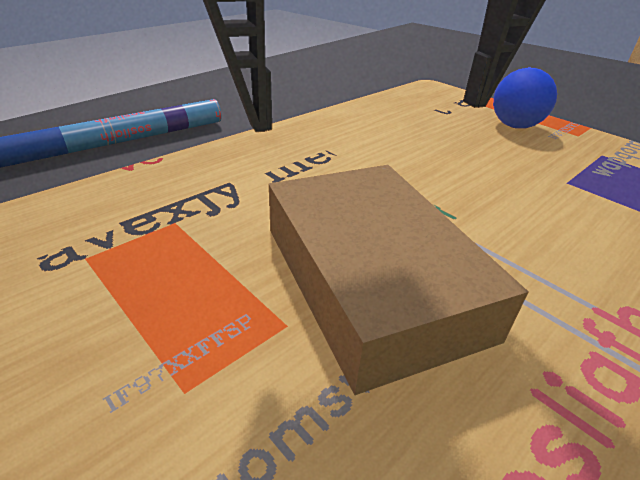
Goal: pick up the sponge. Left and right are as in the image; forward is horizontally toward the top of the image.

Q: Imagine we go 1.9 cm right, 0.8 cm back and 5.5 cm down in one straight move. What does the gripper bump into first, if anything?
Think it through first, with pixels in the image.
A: Path of the gripper's tip: (377, 114) to (406, 248)
Height above the table: 6.6 cm to 1.1 cm
After 4.3 cm, a finger hits the sponge at (307, 241).
Answer: The sponge
